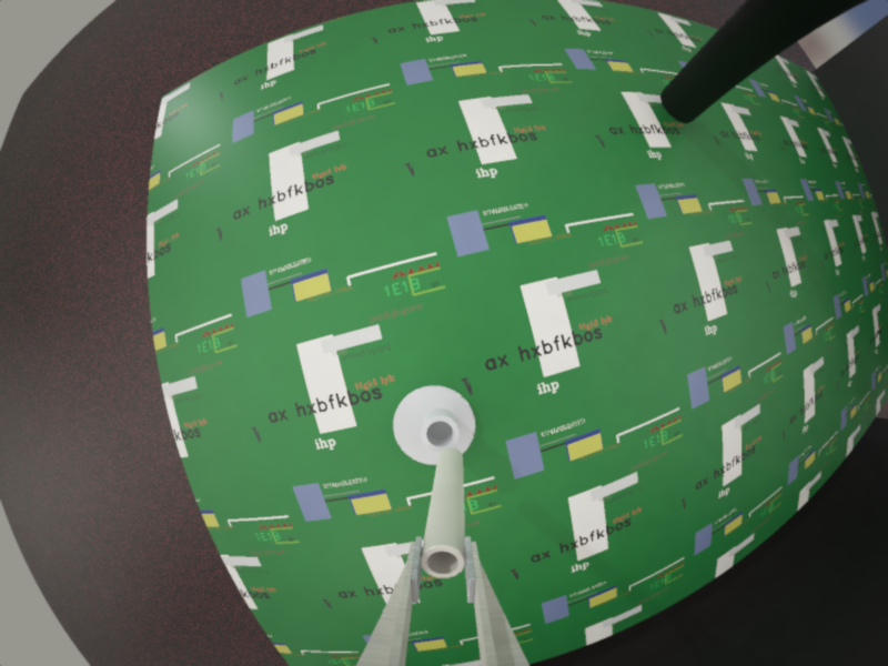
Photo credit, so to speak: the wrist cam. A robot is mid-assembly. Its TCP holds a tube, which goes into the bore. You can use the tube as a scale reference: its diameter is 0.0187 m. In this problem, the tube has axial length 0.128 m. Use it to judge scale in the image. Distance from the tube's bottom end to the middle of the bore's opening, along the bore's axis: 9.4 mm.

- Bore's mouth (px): (440, 434)
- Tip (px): (450, 458)
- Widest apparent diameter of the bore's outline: 27 px
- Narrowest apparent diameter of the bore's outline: 26 px
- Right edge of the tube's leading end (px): (462, 457)
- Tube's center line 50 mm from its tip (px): (448, 486)
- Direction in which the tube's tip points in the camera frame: [0.04, 0.00, 1.00]
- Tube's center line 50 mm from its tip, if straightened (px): (453, 484)
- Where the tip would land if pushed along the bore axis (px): (450, 454)

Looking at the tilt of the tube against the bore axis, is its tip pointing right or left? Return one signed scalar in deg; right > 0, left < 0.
4

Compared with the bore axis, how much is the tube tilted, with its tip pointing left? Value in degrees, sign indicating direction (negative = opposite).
-4

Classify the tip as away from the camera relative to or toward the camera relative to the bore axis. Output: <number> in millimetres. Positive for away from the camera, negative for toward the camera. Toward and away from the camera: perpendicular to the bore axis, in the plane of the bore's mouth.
18

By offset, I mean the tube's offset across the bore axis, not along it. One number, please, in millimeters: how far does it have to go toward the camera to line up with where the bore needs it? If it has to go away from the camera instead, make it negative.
+18 mm

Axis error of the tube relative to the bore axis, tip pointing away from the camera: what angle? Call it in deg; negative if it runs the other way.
-2

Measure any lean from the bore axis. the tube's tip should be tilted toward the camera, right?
no

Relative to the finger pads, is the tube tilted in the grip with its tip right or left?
Right
